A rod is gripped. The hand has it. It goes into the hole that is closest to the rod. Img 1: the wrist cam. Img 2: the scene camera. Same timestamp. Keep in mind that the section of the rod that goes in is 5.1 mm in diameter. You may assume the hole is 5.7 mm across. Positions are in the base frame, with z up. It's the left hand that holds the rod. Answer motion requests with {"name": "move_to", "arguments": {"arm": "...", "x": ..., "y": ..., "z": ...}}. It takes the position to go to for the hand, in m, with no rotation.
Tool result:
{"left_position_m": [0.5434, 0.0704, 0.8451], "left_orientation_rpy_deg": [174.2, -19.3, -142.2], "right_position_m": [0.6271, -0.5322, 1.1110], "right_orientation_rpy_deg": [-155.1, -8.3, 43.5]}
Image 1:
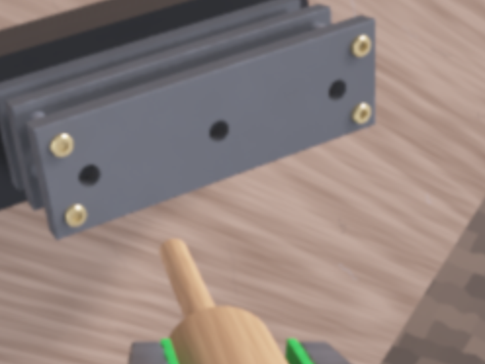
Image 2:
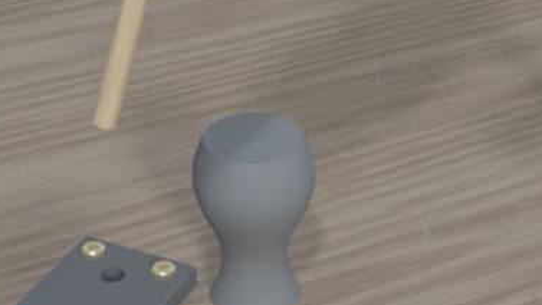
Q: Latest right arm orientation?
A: [-155.1, -8.3, 43.5]
